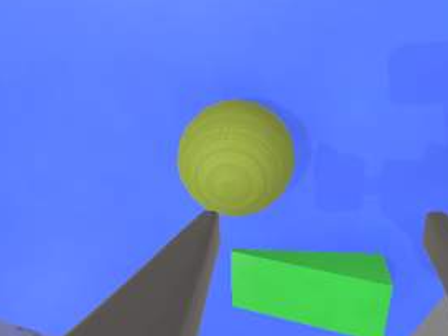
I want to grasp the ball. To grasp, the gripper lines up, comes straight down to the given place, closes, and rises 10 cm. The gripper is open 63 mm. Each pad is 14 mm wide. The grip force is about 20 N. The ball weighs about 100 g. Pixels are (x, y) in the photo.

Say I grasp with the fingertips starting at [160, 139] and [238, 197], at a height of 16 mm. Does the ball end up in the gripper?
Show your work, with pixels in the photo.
Way in: a finger hits the ball at [240, 210].
Answer: No.
